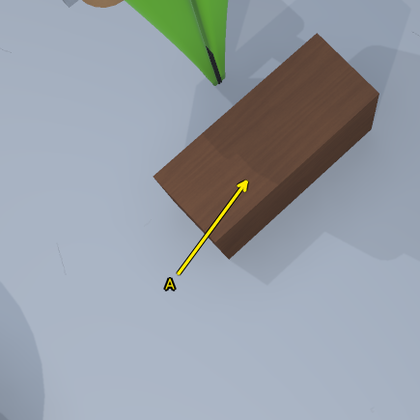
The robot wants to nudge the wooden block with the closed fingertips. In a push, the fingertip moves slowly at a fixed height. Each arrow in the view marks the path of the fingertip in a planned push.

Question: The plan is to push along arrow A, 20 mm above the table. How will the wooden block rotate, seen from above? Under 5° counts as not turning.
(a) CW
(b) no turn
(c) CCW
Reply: b
